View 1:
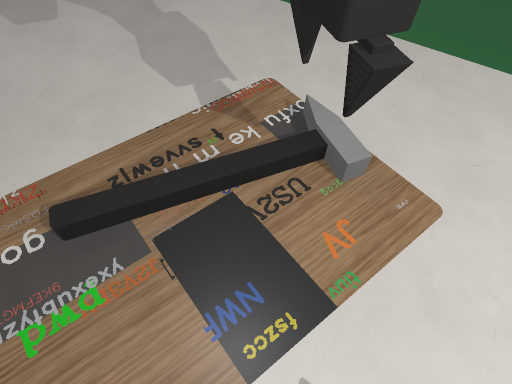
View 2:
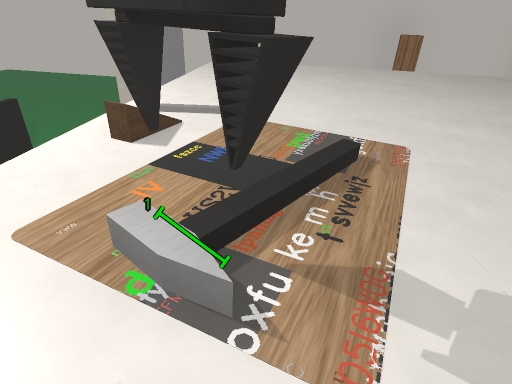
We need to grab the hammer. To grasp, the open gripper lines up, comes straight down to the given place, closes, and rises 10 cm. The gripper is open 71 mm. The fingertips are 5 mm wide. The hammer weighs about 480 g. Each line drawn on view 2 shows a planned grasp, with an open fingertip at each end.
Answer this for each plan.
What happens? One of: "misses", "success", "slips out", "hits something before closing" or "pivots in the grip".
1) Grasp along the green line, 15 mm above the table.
success
